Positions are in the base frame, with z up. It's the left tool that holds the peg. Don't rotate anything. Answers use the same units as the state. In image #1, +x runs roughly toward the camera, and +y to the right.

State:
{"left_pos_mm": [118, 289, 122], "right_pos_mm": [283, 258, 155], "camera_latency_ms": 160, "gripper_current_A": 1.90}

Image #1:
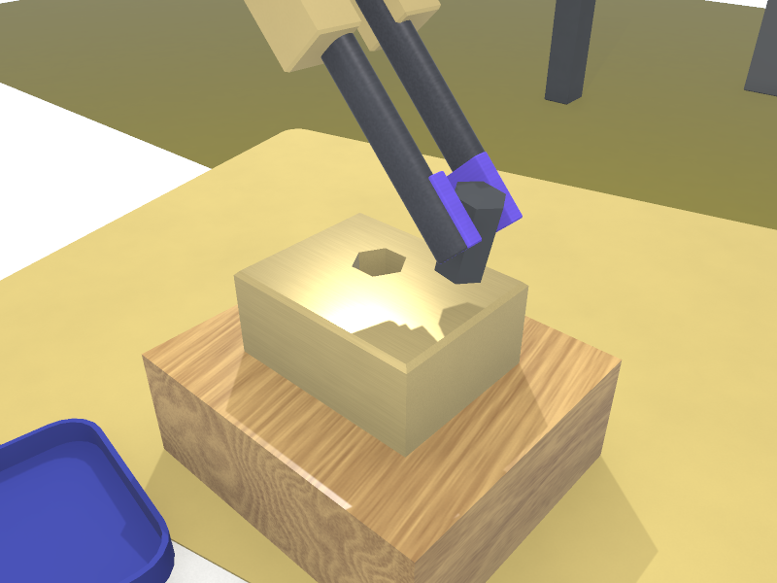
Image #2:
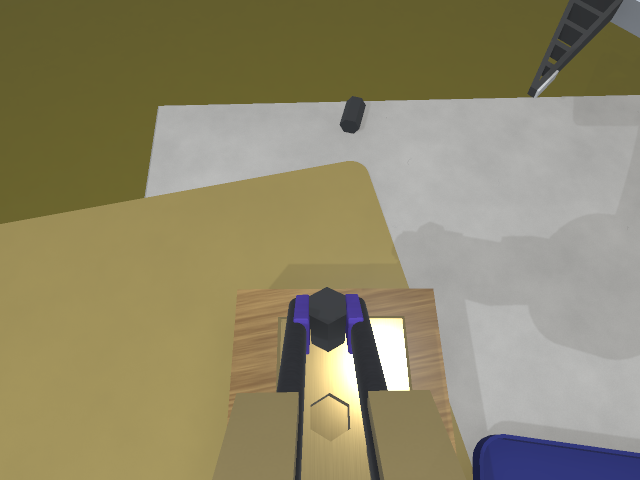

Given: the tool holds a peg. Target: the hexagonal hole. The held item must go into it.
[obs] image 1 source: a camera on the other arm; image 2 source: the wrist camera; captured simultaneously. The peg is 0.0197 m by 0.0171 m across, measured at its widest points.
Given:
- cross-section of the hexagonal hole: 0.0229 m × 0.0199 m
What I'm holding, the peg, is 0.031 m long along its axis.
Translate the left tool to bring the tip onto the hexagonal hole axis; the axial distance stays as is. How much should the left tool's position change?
[-25, -30, 0]
